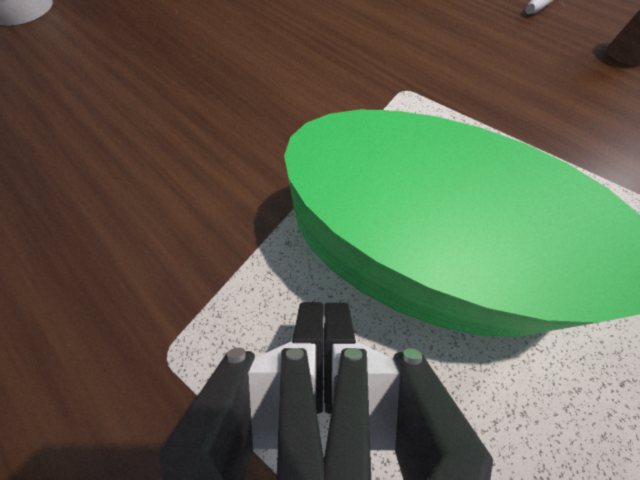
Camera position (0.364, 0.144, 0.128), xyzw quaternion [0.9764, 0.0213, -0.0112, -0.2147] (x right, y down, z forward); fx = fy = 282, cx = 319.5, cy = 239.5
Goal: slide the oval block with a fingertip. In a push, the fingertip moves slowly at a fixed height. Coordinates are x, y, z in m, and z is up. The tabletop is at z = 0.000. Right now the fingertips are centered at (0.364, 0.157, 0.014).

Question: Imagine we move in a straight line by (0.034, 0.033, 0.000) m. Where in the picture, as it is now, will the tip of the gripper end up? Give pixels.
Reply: (405, 257)

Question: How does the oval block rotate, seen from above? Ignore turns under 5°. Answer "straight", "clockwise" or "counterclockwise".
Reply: straight

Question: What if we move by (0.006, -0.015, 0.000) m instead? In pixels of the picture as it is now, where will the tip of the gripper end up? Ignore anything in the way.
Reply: (338, 376)

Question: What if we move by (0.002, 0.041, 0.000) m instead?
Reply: (332, 237)
